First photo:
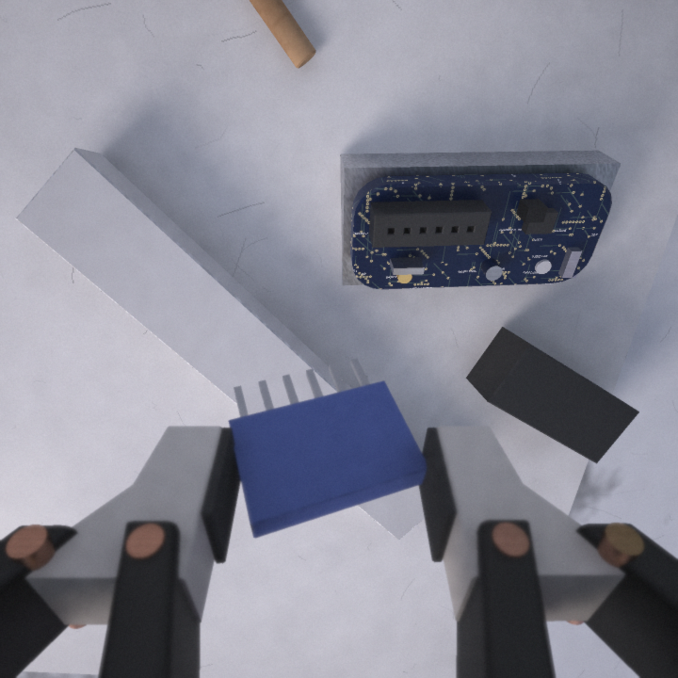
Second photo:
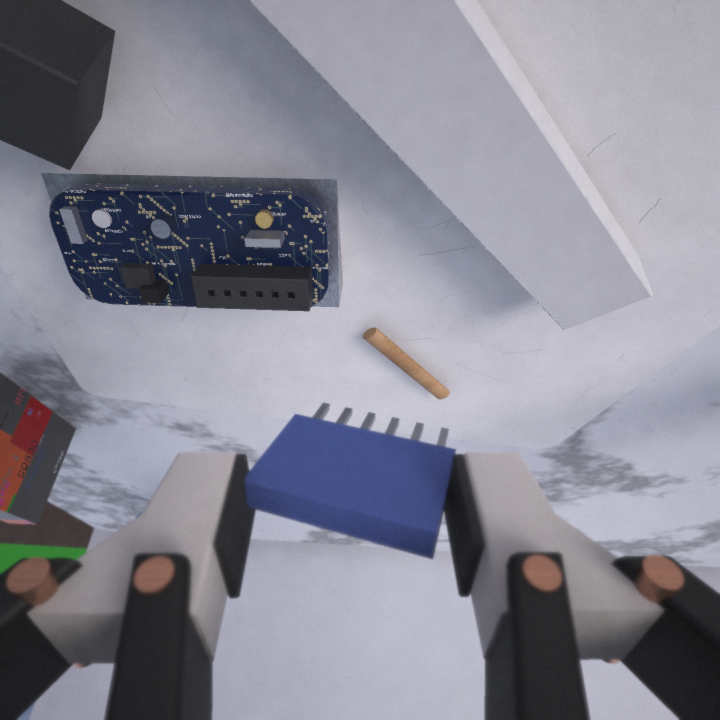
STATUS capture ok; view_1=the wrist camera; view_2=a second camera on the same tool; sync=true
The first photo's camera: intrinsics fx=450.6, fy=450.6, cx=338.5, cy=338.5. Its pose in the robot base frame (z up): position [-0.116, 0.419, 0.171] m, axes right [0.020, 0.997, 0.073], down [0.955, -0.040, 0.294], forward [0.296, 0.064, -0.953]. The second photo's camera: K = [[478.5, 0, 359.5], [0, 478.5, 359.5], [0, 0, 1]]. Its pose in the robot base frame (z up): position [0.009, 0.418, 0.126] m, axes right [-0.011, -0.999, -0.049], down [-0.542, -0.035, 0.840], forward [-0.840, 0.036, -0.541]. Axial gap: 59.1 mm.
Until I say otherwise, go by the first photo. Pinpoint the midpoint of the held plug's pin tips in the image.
[297, 374]
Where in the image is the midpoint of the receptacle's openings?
[431, 230]
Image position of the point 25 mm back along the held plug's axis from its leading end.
[335, 480]
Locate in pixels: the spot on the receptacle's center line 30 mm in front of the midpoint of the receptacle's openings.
[458, 281]
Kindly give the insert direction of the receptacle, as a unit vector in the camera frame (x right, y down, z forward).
[-0.07, -0.63, 0.77]
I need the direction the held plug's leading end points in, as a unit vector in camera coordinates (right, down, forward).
[-0.33, -0.70, 0.64]
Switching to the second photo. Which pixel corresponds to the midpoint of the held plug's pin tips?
[383, 418]
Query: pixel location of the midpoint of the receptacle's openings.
[250, 294]
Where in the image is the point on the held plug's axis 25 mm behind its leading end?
[343, 500]
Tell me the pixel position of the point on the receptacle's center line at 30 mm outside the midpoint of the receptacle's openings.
[223, 347]
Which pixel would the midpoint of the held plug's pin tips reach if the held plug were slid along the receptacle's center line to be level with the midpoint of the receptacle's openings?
[385, 288]
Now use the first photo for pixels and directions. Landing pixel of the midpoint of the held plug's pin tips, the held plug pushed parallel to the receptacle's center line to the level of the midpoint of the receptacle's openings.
[296, 244]
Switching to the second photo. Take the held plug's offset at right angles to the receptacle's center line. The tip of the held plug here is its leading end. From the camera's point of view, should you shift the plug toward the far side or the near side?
The far side
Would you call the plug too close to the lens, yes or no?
Yes
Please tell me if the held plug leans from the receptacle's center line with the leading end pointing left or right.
right
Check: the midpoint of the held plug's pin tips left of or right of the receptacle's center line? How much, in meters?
right, 0.040 m
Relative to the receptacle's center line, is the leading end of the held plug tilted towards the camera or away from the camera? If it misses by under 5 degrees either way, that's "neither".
neither
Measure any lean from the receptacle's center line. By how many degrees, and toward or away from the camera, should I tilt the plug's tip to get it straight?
4 degrees, toward the camera.
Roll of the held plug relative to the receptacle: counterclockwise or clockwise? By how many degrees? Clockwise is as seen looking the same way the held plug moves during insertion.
0 degrees
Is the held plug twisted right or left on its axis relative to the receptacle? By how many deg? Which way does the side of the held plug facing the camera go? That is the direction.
0 degrees
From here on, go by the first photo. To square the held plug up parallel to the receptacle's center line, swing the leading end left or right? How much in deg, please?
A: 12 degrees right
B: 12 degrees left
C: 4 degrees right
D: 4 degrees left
A
